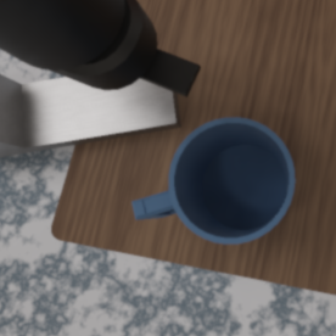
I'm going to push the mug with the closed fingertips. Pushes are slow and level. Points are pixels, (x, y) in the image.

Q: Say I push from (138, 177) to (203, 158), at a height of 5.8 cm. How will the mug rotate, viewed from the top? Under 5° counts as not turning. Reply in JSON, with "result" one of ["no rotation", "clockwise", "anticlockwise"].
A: {"result": "clockwise"}
